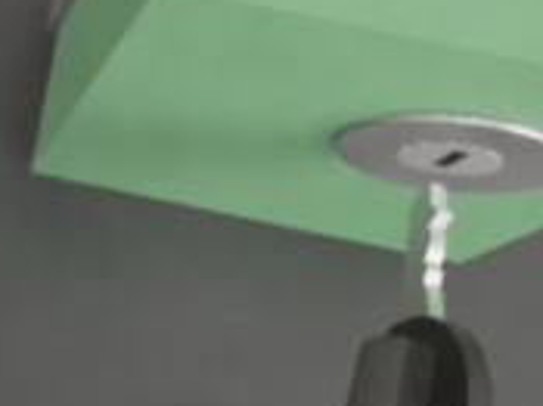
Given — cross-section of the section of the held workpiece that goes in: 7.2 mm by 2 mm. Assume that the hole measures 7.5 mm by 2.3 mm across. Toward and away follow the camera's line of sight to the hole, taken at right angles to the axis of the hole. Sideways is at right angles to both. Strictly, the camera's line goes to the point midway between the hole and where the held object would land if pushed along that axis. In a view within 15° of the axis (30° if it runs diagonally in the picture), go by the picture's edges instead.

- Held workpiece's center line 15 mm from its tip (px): (424,294)
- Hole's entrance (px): (450,159)
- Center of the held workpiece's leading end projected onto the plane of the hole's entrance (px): (437,153)
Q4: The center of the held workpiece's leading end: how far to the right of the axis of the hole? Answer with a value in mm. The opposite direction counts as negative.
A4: -1.6
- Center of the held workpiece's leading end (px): (432,186)
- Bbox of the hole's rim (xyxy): [429, 150, 471, 167]
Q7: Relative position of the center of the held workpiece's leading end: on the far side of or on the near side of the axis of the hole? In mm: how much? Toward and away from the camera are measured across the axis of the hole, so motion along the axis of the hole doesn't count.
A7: 1.8 mm to the near side
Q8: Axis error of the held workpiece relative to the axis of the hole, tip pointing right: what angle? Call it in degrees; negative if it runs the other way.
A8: -3.7
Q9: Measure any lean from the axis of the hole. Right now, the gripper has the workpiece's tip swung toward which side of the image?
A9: Left
